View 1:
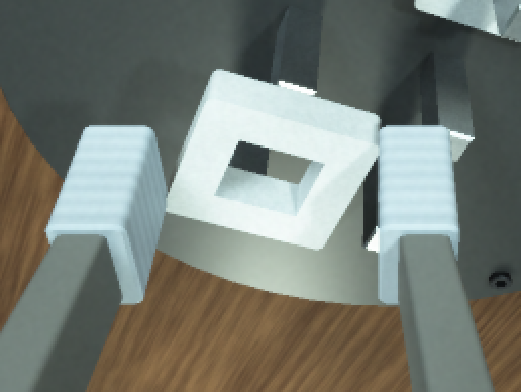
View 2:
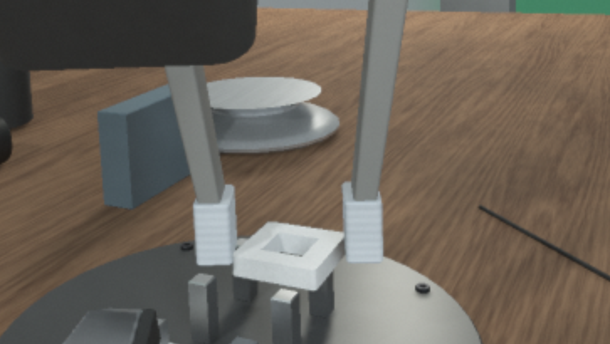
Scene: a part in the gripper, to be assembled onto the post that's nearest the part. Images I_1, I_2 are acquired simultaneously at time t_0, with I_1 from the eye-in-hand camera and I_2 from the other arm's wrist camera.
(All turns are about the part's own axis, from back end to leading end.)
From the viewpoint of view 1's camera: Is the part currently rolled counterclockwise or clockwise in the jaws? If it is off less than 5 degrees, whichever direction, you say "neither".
Clockwise
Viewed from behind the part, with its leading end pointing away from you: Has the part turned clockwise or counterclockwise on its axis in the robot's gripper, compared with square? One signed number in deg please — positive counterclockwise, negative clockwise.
-22.1
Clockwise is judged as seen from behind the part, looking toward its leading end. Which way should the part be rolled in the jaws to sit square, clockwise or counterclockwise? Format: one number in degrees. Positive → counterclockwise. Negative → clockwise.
22.1
